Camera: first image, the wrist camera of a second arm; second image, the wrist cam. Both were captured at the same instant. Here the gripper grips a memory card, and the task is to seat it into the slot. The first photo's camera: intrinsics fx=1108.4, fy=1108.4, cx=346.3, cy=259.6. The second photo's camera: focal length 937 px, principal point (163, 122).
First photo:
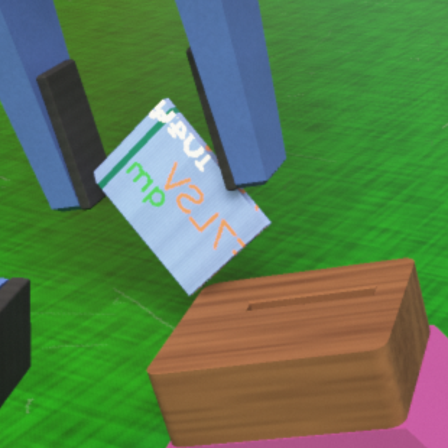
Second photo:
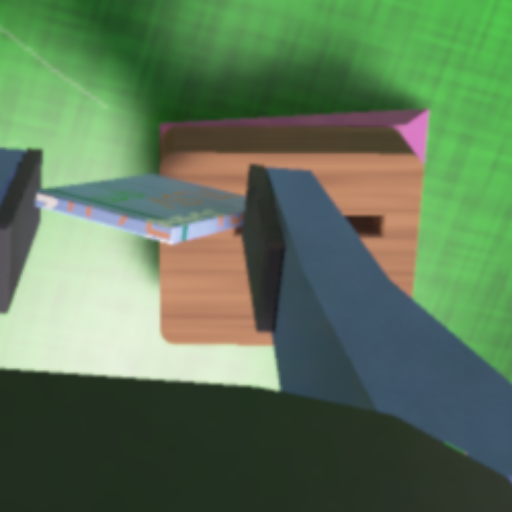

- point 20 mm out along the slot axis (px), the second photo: (325, 277)

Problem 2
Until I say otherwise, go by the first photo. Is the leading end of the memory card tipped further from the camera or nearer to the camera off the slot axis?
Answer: nearer
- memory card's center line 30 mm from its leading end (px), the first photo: (134, 144)
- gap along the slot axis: 6.6 mm
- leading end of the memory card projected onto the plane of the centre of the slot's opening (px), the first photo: (238, 289)
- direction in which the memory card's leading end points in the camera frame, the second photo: [0.53, -0.03, 0.85]

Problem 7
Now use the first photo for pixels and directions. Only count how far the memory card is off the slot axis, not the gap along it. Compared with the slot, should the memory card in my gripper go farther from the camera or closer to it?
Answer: It should go closer to the camera.

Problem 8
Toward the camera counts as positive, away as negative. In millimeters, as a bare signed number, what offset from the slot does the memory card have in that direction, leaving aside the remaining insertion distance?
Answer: -13.9

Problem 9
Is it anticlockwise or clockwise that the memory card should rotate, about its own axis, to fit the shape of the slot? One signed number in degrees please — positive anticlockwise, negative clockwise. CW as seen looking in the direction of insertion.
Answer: 4

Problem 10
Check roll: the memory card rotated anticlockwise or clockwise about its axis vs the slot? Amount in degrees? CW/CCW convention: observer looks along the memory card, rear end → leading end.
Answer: clockwise, 4°
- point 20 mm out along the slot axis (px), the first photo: (282, 202)
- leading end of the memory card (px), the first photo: (229, 260)

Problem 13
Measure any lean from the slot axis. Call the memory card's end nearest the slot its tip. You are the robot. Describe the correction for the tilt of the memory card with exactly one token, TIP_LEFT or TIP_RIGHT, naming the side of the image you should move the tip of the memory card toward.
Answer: TIP_LEFT
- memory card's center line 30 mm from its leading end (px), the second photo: (106, 214)

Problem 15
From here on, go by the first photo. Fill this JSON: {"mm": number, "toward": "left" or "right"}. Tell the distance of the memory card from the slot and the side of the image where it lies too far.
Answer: {"mm": 12.8, "toward": "left"}

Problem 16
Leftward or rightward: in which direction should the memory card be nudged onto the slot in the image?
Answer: Rightward
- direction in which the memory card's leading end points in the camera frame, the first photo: [0.64, 0.77, -0.03]
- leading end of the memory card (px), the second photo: (212, 193)
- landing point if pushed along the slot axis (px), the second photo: (211, 179)
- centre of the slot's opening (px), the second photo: (308, 224)
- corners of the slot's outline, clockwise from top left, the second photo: (234, 214), (382, 215), (381, 235), (234, 233)
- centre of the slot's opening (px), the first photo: (309, 298)
